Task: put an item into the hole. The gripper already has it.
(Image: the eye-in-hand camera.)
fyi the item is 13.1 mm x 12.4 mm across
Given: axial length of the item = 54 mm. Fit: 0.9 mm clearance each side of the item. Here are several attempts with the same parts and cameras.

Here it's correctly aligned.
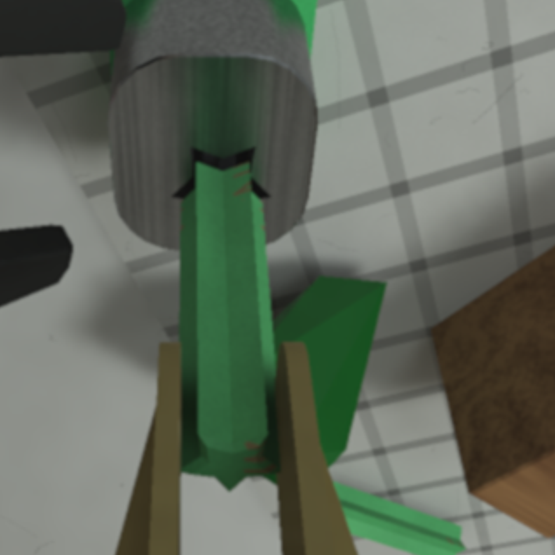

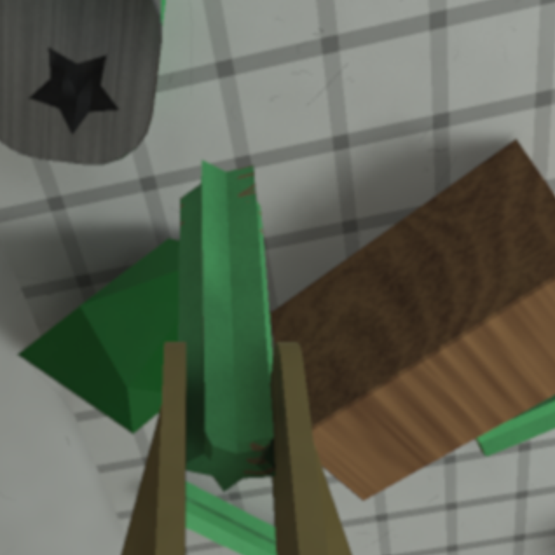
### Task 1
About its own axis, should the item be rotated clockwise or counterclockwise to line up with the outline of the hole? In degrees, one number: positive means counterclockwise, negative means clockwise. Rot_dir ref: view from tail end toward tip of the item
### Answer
-2
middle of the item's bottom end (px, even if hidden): (222, 188)

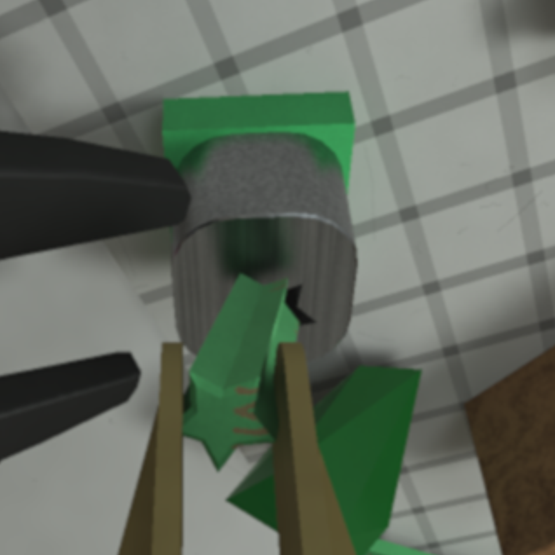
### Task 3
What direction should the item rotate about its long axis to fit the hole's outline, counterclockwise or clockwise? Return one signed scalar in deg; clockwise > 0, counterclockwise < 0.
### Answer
-3
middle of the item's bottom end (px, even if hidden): (262, 306)

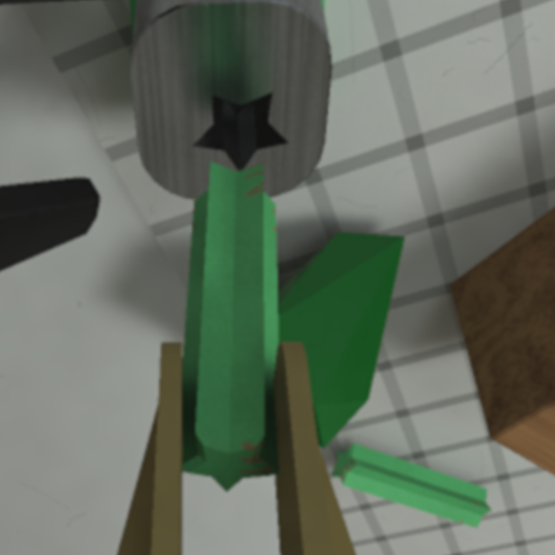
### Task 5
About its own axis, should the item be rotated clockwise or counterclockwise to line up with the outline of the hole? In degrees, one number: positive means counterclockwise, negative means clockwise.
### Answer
2
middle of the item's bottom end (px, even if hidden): (235, 188)
